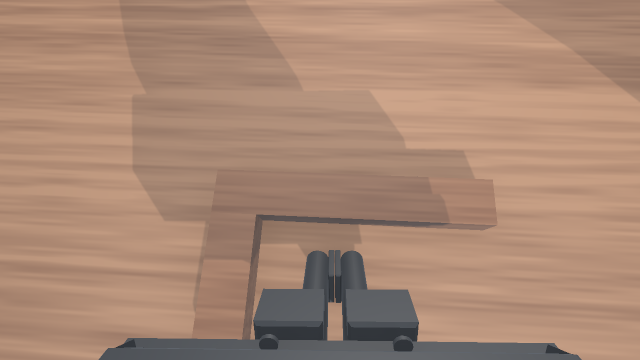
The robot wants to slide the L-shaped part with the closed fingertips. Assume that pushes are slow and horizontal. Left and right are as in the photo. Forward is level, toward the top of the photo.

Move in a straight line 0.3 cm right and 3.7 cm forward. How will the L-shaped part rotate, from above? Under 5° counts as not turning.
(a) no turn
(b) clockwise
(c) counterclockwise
c

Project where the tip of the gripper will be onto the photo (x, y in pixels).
(340, 175)

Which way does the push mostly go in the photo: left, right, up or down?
up
